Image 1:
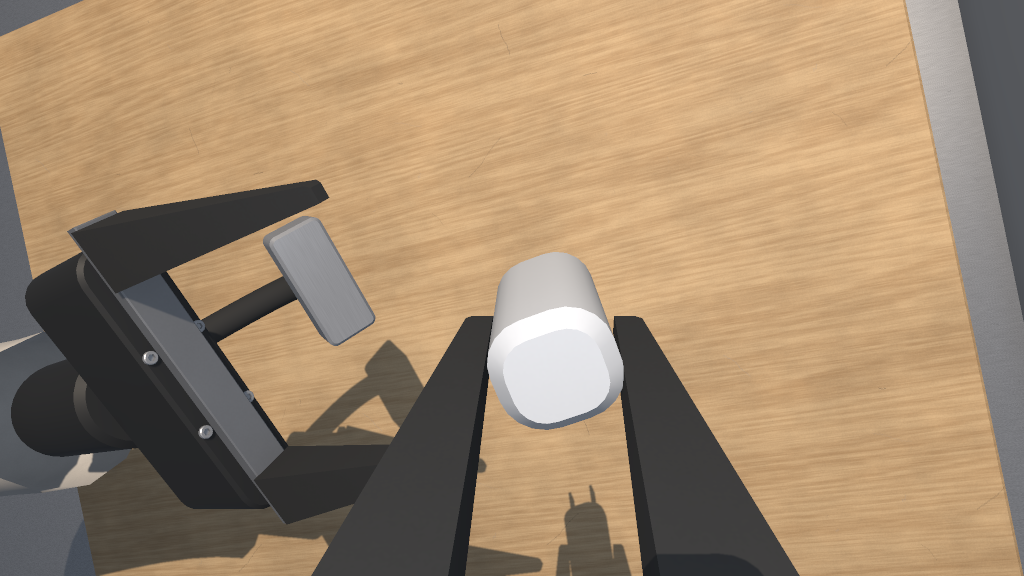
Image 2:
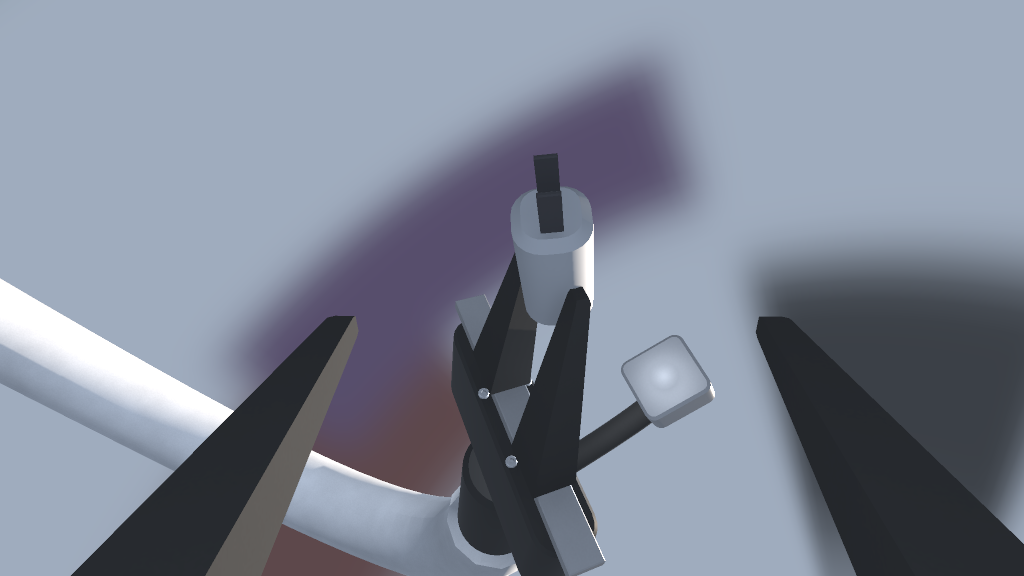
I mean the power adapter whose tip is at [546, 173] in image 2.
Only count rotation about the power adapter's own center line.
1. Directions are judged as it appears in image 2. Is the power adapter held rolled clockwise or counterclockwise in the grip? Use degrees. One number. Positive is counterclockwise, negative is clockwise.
-20
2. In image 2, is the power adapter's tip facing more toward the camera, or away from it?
Toward
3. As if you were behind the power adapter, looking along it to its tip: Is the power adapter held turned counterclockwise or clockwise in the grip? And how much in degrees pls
20° counterclockwise
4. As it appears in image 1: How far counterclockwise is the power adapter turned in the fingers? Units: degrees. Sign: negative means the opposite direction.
20
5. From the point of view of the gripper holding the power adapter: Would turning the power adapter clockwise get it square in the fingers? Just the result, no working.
Yes
